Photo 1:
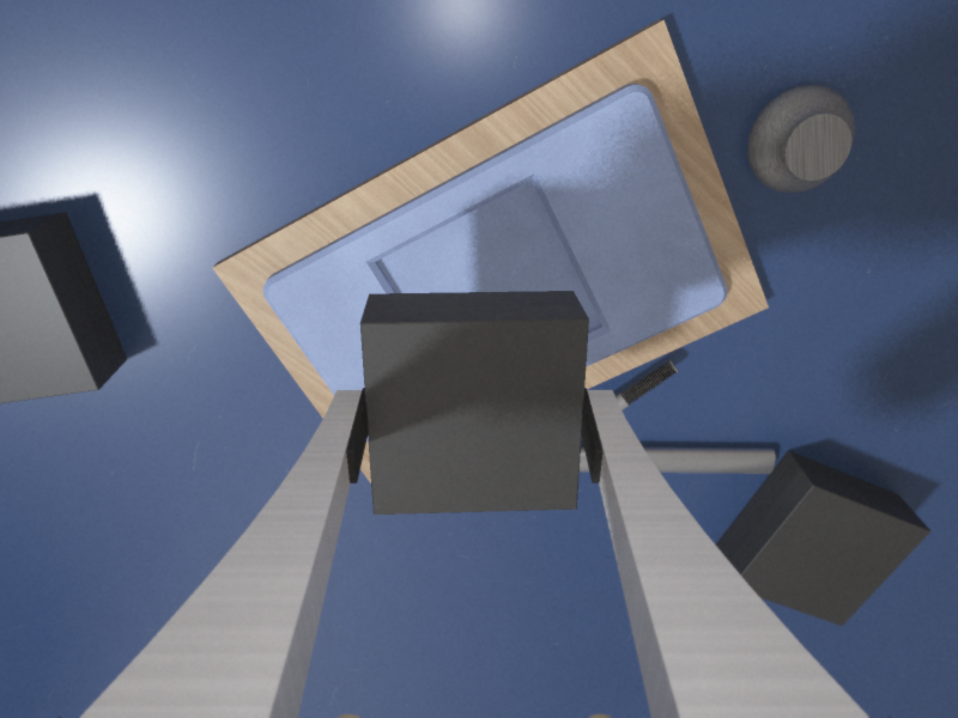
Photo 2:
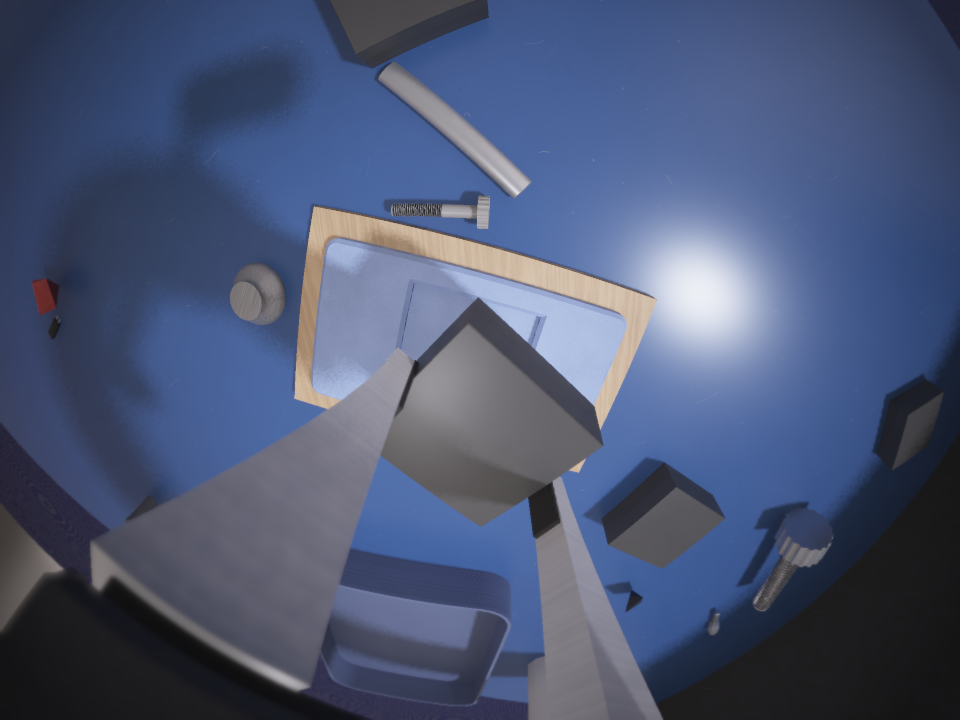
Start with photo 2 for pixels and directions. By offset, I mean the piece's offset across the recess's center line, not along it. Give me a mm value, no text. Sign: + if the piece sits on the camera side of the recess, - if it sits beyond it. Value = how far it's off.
3.9

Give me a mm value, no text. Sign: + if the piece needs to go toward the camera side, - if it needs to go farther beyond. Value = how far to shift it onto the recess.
-3.9

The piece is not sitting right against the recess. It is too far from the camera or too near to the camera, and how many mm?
Too near to the camera, by 3.9 mm.

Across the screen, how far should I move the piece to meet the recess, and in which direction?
11.6 mm to the left

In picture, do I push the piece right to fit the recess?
No

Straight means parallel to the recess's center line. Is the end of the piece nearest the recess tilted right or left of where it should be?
right

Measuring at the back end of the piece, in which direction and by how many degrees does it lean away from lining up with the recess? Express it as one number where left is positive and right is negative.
+3°

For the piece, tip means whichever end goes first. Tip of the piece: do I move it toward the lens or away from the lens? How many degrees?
Away from the lens, 2°

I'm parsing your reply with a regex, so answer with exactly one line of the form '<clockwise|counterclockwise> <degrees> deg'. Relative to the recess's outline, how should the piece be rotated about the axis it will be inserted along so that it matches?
counterclockwise 28 deg

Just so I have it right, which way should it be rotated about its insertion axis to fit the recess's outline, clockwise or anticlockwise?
Anticlockwise
